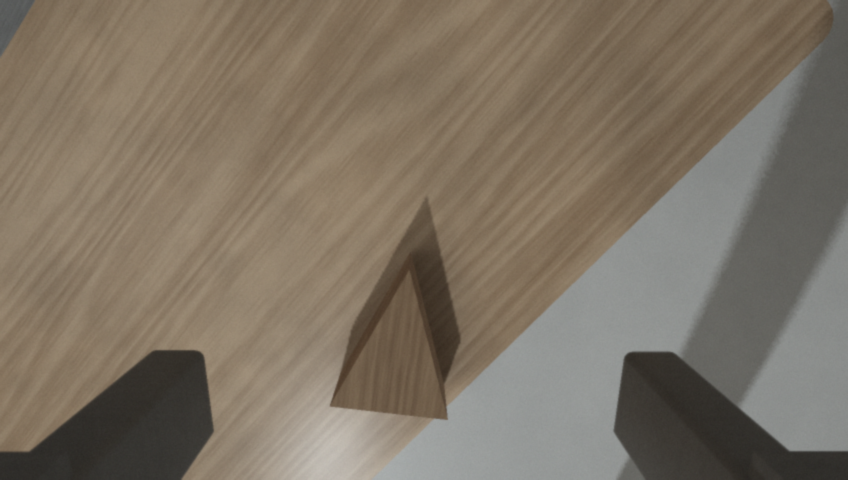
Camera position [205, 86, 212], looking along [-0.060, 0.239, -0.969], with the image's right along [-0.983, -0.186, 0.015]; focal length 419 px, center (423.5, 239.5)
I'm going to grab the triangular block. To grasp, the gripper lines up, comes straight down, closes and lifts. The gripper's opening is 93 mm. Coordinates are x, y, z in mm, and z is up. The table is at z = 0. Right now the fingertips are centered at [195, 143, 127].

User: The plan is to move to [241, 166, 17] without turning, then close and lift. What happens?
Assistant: A finger hits the triangular block on the way in.

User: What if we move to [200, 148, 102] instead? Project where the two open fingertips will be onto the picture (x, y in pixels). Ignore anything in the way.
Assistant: [235, 351] and [555, 352]

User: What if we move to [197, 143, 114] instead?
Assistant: [228, 360] and [587, 361]

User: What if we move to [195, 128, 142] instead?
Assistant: [177, 372] and [676, 373]

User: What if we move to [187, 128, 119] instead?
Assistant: [264, 323] and [651, 325]

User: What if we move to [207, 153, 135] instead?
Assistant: [136, 449] and [570, 448]

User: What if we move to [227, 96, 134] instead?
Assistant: [32, 161] and [545, 167]

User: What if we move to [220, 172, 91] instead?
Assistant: [182, 391] and [468, 391]
